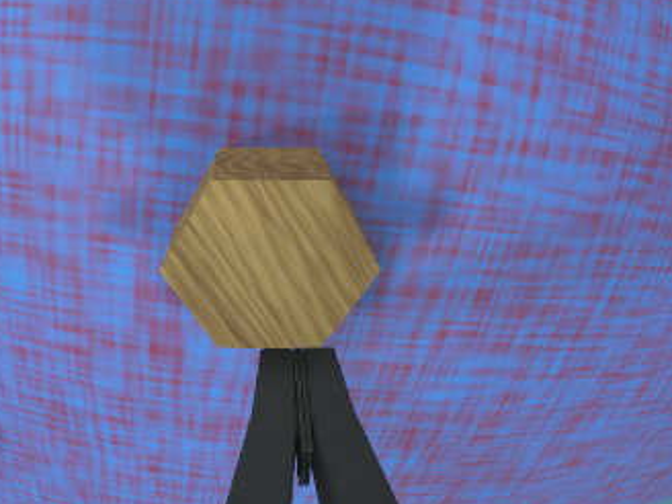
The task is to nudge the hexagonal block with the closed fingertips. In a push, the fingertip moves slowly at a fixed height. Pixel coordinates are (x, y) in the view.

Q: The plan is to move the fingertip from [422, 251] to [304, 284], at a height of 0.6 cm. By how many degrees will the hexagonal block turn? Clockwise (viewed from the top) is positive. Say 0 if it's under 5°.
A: 23
